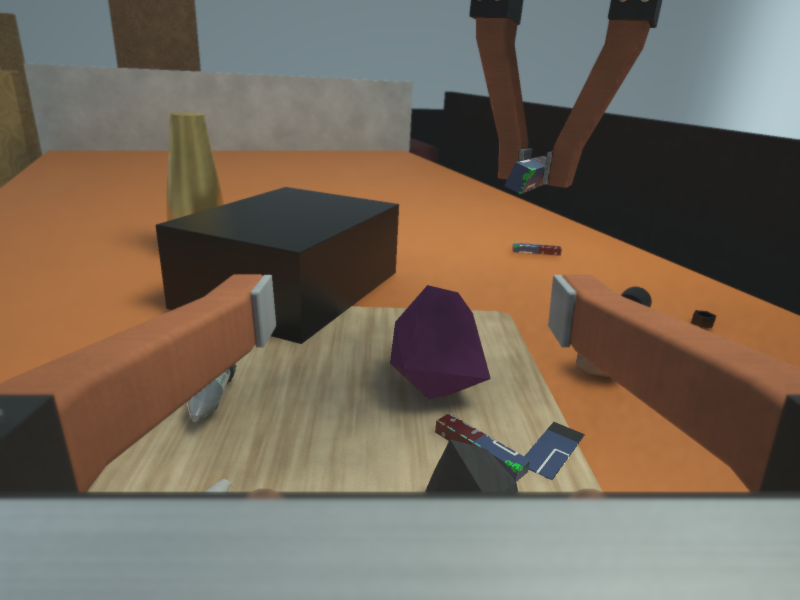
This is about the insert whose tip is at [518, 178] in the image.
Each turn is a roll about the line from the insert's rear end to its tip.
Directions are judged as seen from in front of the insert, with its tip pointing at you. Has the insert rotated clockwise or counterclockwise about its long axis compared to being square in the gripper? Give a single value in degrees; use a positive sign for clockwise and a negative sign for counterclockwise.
18.1
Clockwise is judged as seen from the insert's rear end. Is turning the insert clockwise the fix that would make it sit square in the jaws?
yes
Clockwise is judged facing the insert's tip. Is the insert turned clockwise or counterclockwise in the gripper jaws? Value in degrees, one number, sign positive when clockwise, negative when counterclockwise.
18.1
